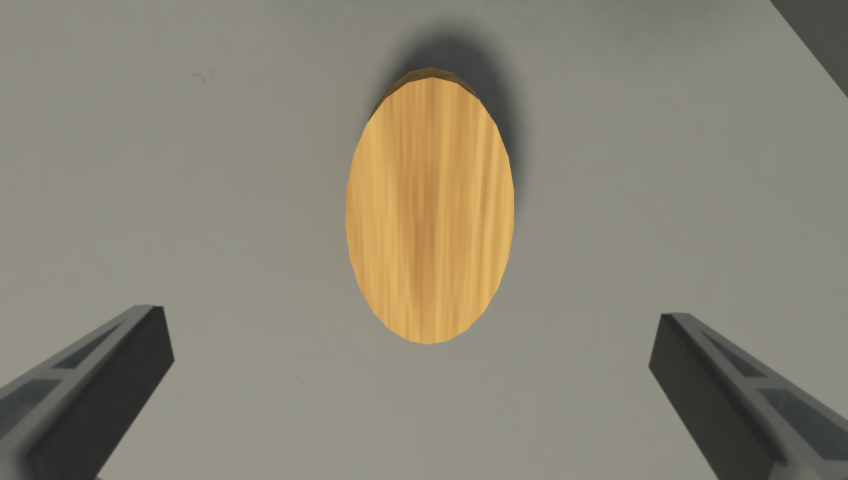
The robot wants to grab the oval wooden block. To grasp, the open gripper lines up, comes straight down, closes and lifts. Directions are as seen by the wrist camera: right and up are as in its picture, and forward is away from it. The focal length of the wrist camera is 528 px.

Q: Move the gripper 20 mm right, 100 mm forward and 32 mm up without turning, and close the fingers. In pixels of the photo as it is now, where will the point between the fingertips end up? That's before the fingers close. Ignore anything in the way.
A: [468, 209]

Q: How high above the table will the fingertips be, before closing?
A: 16 mm

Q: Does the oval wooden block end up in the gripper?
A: Yes

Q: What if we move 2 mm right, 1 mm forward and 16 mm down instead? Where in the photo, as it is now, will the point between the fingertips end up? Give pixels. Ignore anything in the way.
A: [424, 413]
